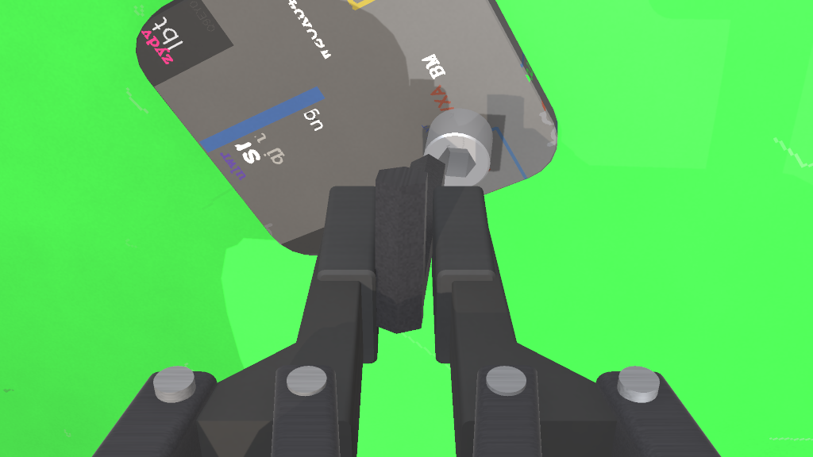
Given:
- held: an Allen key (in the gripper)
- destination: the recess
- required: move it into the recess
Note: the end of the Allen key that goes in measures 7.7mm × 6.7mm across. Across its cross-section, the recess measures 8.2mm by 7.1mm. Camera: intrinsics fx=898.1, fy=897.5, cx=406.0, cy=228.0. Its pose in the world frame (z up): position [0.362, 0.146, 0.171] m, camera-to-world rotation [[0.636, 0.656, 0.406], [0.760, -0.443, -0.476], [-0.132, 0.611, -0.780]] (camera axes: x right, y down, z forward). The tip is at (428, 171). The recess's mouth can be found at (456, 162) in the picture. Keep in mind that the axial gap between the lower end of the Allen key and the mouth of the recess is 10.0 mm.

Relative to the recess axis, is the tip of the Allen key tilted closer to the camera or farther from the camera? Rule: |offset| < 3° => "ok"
Farther
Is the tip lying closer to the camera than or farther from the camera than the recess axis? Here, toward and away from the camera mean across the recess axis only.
Closer
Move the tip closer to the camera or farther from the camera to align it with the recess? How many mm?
Farther, 3.5 mm
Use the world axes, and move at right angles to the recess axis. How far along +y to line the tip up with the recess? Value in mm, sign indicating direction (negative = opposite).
1.0
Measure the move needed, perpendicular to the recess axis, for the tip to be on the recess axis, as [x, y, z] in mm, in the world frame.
[6.2, 1.0, 0.0]
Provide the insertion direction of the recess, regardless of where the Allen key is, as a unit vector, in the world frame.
[0.00, 0.00, -1.00]
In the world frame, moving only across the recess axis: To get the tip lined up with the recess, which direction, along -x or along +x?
+x
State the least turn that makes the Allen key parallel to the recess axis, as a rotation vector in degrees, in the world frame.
[11, 10, 0]
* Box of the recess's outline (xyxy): [437, 147, 475, 177]
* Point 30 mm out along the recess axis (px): (441, 254)
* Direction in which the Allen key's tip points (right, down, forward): [0.10, -0.40, 0.91]
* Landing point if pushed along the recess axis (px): (433, 144)
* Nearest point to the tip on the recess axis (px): (451, 190)
